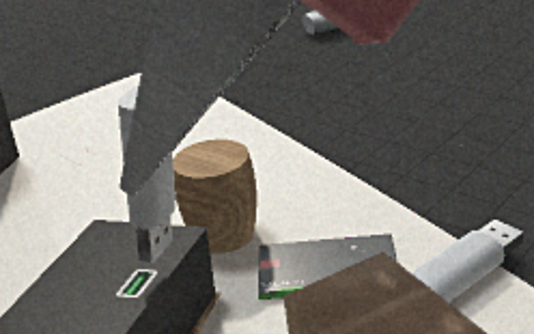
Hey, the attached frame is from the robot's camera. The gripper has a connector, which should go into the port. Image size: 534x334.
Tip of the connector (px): (156, 250)
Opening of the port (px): (137, 283)
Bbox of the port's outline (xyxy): [120, 271, 153, 295]
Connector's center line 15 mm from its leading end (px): (152, 205)
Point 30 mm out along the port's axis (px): (119, 186)
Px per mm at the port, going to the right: 3.6
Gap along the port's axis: 8 mm
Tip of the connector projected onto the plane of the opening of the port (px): (160, 273)
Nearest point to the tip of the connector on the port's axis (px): (132, 259)
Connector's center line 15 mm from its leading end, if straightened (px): (147, 202)
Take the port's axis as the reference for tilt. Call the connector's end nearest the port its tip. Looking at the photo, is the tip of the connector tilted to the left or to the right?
To the left.
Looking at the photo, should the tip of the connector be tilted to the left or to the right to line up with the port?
To the right.
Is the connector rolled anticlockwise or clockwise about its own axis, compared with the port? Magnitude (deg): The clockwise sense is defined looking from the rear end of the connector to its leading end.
4° clockwise
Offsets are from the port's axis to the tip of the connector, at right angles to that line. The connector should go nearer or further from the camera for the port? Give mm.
Nearer, 3 mm.
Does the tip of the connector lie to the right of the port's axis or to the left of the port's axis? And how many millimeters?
7 mm right
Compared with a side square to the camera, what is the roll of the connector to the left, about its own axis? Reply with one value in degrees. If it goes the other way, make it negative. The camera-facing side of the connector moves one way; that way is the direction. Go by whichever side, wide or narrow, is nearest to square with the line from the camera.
31
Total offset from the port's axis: 7 mm
